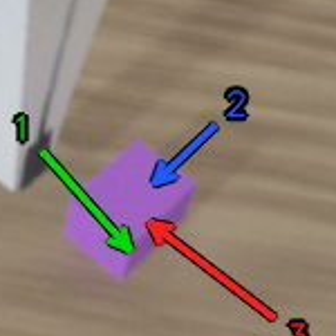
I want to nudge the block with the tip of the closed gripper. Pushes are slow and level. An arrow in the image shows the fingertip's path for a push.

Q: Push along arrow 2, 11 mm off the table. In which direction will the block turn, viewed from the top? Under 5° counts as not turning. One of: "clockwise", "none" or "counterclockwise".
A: none
